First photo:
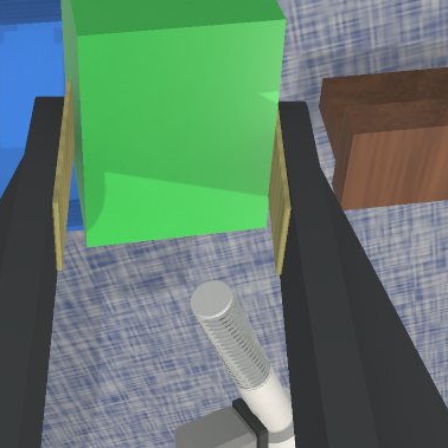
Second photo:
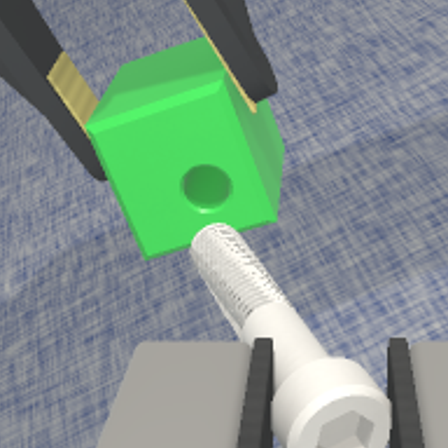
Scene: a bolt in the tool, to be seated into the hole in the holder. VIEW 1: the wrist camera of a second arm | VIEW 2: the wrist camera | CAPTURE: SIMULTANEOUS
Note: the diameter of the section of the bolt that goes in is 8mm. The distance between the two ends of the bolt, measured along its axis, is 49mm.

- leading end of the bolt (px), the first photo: [210, 298]
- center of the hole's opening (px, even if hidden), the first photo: [179, 165]
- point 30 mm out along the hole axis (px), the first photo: [176, 298]
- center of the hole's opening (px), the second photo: [206, 189]
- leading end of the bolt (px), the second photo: [215, 247]
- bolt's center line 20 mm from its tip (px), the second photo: [257, 310]
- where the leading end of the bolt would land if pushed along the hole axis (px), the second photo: [231, 168]
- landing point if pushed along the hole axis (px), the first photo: [217, 171]
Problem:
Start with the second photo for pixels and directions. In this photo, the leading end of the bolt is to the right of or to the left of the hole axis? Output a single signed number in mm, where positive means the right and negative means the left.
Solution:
+3.5
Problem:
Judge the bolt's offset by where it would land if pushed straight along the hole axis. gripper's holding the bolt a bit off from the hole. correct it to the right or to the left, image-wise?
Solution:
to the left
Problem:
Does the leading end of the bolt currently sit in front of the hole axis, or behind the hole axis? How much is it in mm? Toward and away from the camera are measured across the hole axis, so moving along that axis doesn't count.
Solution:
4.9 mm in front
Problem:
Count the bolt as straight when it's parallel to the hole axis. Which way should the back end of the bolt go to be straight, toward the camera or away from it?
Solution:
Away from the camera, by 8°.
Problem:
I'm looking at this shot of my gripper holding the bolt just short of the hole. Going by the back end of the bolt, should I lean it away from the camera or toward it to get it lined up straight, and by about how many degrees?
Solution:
Away from the camera, 8°
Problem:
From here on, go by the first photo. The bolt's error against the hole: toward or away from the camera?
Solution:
Toward
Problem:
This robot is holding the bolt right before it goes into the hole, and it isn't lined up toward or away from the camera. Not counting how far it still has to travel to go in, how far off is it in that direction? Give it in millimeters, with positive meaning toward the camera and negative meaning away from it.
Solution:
+1.0 mm
